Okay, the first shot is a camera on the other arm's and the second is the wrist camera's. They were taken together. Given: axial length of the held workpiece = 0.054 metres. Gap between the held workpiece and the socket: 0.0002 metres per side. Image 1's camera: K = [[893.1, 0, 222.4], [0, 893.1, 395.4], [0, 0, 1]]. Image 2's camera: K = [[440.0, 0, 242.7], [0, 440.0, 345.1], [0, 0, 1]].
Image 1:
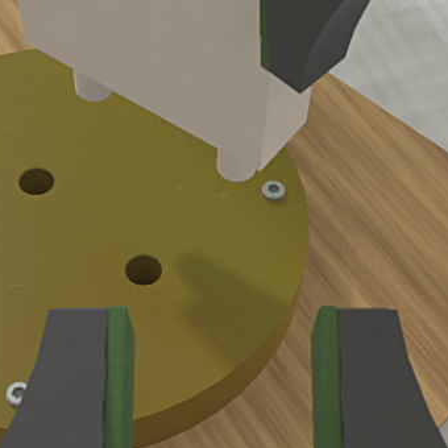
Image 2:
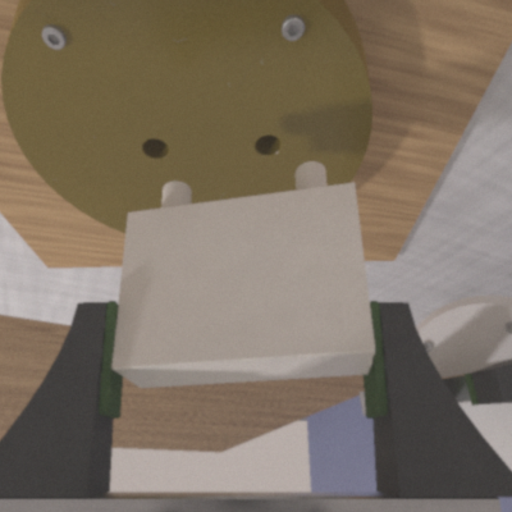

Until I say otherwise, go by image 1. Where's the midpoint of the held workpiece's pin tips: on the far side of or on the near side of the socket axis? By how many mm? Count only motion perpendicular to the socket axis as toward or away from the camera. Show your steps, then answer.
Image 1: leading end at (163, 128), socket at (88, 224)
Image 2: leading end at (242, 180), socket at (211, 147)
Let g be the gap along the axis, d the offset away from image 1's camera, and s the offset to the right in image 1
s ≈ 18.0 mm
In image 1 it looks 17.4 mm out along the axis: 0.64 g + 0.77 d - 0.05 s = 17.4
In image 2 it looks 7.6 mm out along the axis: 0.71 g - 0.38 d - 0.6 s = 7.6
Solving: g = 26.7 mm, d = 1.5 mm
Answer: 1.5 mm to the far side
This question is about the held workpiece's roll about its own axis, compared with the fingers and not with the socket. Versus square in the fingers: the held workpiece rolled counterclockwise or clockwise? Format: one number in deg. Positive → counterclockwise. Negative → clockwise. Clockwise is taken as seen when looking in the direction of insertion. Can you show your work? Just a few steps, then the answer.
Across its leading end, its midline runs from (80, 82) to (251, 177)
Square in the fingers, that would run from (94, 72) to (238, 188)
So it's rolled about 11° counterclockwise
Answer: 11
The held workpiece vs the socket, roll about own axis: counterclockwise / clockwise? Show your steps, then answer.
Across its leading end, its midline runs from (80, 82) to (251, 177)
Matched to the socket, that would run from (91, 74) to (241, 187)
So it's rolled about 9° counterclockwise
Answer: Counterclockwise
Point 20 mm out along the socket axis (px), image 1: (79, 162)
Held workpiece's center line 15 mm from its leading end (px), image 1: (162, 70)
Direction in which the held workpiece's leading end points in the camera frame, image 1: [-0.04, 0.48, 0.87]
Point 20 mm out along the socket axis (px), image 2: (210, 197)
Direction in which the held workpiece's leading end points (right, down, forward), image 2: [-0.01, -0.93, 0.36]
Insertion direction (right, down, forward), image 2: [0.00, -0.93, 0.36]
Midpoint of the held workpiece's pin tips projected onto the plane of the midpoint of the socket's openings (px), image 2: (241, 107)
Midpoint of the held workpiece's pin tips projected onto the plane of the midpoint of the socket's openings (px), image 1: (166, 213)
